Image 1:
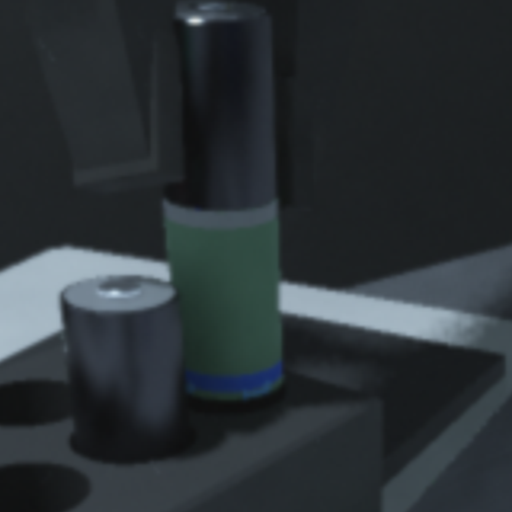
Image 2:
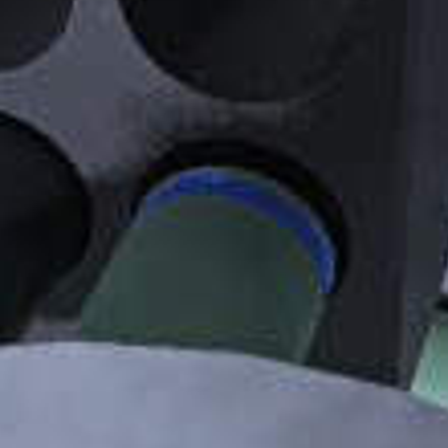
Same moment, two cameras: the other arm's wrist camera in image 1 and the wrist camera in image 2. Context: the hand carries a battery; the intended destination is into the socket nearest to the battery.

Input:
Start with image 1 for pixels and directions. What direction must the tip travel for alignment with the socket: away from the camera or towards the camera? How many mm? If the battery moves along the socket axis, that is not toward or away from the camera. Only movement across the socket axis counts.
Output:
0 mm
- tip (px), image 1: (230, 380)
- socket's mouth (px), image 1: (228, 391)
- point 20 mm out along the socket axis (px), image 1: (223, 296)
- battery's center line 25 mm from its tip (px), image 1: (223, 259)
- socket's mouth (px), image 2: (238, 235)
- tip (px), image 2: (233, 252)
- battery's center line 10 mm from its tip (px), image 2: (205, 311)
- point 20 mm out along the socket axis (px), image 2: (181, 356)
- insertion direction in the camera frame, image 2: [0.34, -0.61, 0.72]
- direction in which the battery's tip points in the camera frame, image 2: [0.33, -0.61, 0.72]
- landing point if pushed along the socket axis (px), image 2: (239, 238)
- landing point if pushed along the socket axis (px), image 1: (230, 391)
